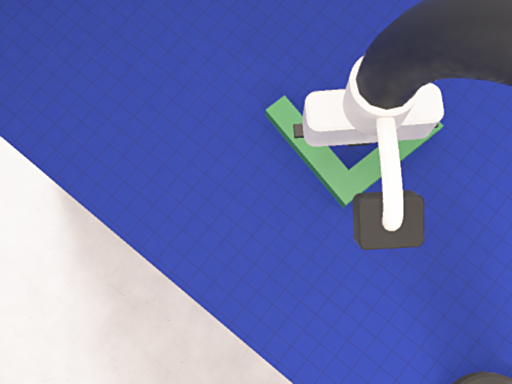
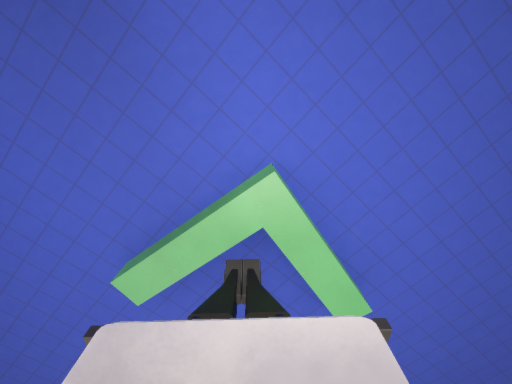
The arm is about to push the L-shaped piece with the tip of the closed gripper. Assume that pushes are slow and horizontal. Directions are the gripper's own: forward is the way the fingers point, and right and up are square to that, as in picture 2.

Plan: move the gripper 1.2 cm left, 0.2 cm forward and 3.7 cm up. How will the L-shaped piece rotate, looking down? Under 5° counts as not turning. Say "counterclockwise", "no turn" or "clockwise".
clockwise
